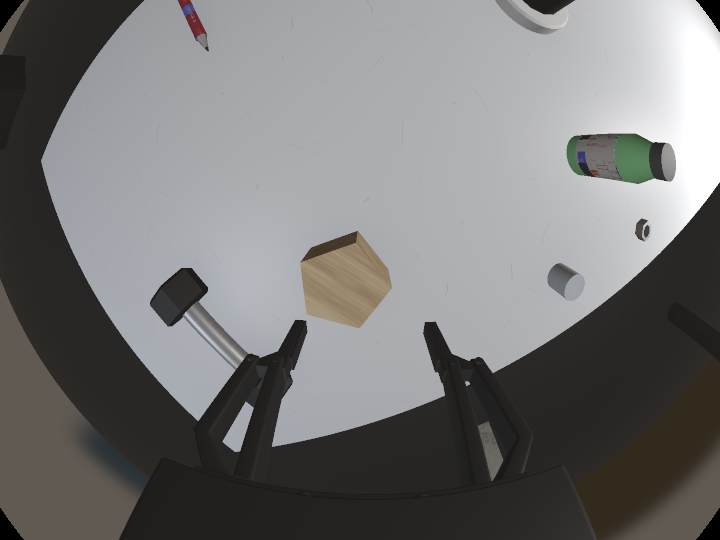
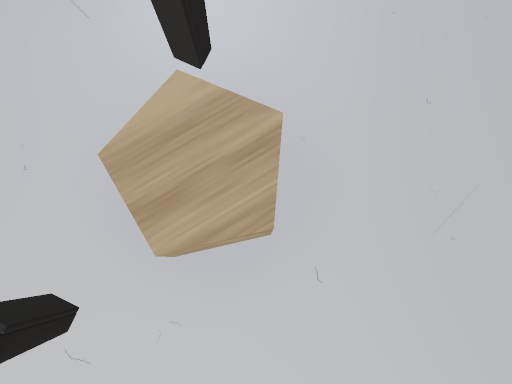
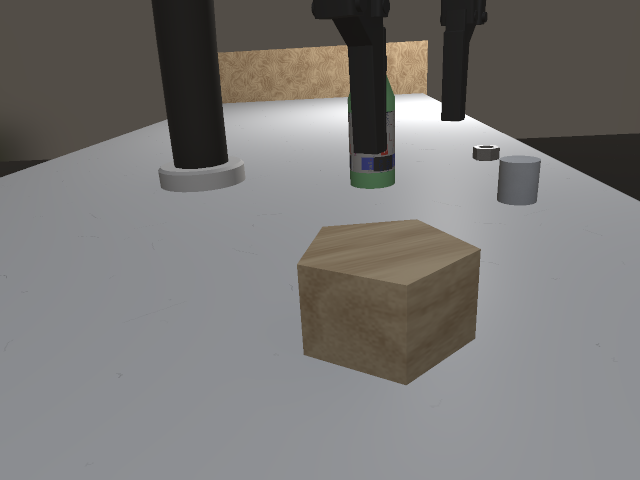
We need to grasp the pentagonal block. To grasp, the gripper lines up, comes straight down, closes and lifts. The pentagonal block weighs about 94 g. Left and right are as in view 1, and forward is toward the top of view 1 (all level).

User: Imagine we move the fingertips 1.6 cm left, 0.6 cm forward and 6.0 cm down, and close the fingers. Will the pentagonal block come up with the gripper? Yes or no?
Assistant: Yes

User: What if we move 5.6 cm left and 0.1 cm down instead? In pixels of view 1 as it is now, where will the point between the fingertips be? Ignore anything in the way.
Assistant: (282, 324)

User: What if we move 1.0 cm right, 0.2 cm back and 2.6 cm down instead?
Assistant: (378, 311)

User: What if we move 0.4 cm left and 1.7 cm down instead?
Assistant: (359, 314)

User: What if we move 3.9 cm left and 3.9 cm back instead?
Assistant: (312, 369)
